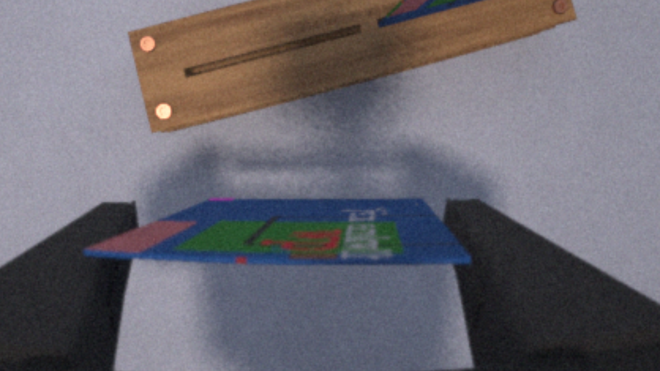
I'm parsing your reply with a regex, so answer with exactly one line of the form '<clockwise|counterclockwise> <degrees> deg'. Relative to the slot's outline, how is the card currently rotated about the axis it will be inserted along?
clockwise 14.3 deg

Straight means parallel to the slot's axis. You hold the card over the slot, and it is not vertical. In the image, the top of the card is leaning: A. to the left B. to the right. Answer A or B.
A

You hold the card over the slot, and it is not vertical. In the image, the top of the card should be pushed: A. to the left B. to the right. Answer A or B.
B

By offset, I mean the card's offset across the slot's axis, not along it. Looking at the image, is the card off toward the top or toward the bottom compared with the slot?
It's off toward the bottom of the image.

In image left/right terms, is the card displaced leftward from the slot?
No

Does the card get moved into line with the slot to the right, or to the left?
left
